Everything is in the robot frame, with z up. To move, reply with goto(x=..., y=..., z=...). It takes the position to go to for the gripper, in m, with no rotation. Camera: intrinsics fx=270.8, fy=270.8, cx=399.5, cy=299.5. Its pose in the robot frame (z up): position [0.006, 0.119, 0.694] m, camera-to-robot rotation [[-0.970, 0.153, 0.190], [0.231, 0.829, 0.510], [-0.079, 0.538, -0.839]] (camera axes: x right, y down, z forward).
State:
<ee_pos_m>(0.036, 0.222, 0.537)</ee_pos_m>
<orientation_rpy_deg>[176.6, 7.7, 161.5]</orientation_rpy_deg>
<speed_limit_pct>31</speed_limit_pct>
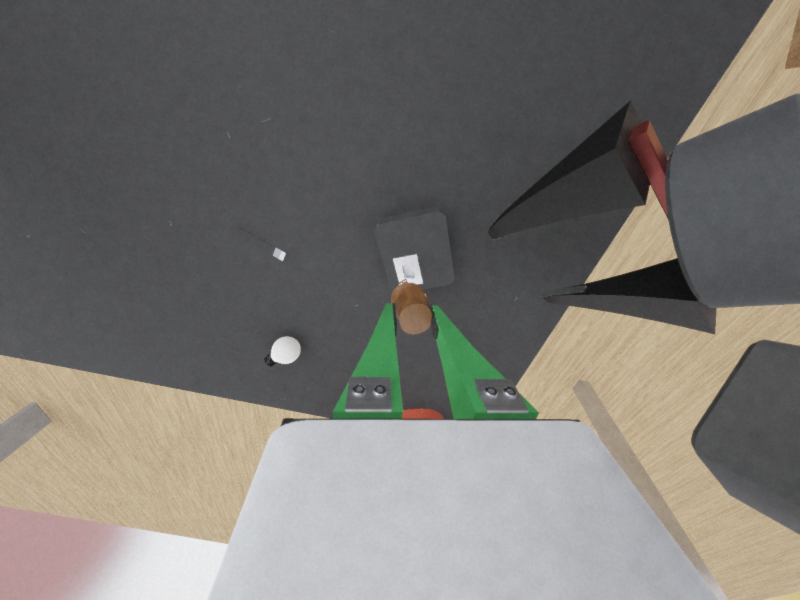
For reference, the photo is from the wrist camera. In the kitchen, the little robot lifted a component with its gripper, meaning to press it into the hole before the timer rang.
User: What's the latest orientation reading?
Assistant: [176.6, 7.7, 161.5]
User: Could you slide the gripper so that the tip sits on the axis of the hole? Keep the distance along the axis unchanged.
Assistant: goto(x=0.033, y=0.219, z=0.537)
